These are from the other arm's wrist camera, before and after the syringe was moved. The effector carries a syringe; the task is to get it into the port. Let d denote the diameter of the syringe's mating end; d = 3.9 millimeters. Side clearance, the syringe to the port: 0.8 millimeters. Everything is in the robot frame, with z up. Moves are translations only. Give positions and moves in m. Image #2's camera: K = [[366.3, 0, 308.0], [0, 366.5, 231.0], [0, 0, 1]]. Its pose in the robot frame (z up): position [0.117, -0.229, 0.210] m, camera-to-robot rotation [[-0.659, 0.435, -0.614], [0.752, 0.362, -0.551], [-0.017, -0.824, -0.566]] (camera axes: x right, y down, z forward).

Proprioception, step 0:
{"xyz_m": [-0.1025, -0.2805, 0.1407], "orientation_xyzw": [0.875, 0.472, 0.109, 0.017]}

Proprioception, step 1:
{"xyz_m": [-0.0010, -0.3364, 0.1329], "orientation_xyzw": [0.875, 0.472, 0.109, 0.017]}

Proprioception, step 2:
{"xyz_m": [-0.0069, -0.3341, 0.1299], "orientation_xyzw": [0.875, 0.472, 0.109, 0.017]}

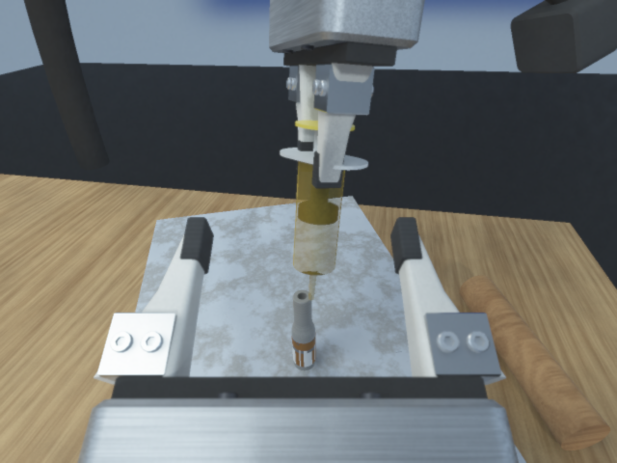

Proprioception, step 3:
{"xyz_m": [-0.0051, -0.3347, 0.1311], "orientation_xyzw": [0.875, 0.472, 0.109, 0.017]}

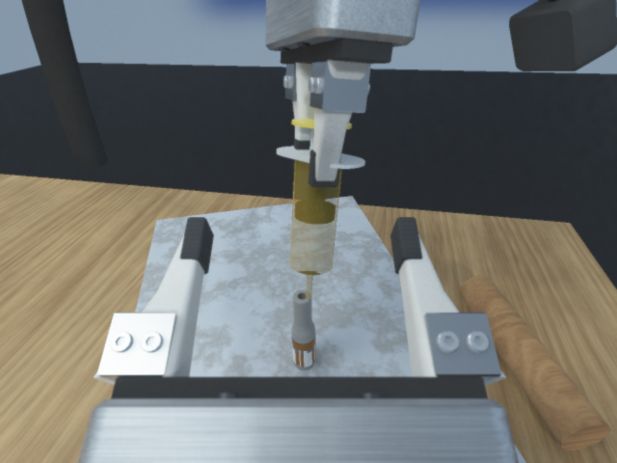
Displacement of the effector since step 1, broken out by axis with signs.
[-0.0041, 0.0017, -0.0018]

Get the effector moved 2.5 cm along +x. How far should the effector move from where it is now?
[0.0250, 0.0000, 0.0000]
